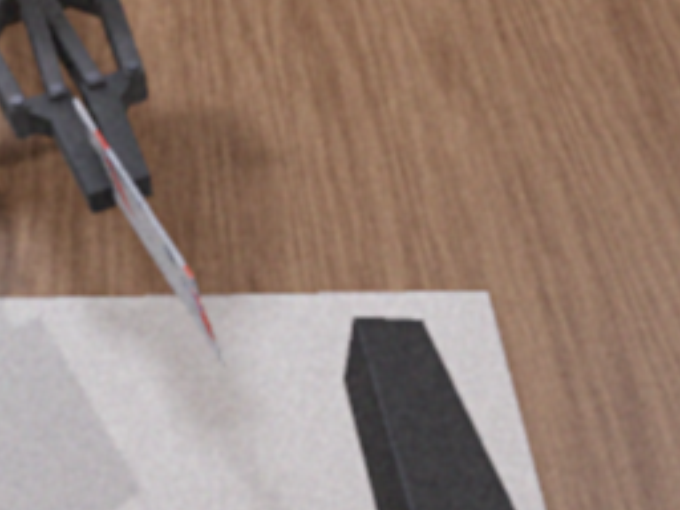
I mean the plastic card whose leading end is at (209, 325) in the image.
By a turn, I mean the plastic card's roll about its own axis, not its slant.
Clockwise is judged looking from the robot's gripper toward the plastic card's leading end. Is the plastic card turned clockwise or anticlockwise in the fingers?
clockwise
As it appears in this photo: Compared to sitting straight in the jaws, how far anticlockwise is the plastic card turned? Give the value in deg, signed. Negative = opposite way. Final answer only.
+9
